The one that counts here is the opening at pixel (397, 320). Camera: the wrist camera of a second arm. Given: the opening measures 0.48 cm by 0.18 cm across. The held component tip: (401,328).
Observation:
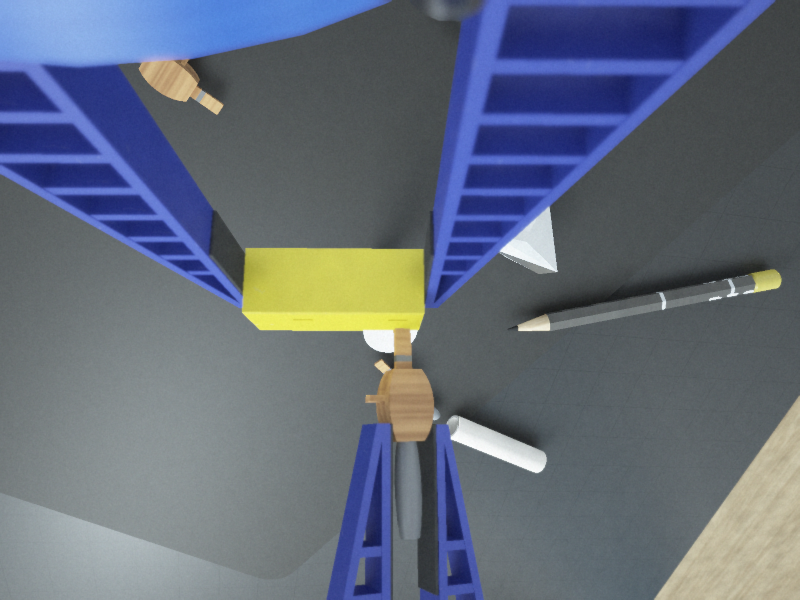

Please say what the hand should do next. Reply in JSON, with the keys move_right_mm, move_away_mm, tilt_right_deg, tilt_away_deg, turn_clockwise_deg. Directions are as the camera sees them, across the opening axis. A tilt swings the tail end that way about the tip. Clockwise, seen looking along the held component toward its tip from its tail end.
{"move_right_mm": -1.0, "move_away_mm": -9.7, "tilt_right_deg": -2, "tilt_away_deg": 0, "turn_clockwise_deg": -23}

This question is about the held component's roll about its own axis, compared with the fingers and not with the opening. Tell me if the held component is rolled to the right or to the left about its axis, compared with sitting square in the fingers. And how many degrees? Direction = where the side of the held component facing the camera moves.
Can't tell exactly from this view: somewhere between 16 degrees left and 12 degrees right. A closer look or another angle would help.
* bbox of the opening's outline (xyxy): [387, 319, 407, 321]
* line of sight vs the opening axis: 78 degrees
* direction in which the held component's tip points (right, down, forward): [-0.04, -0.97, 0.23]
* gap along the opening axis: 0.2 mm
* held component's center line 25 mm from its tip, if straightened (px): (402,427)
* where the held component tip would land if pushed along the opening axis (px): (401,327)
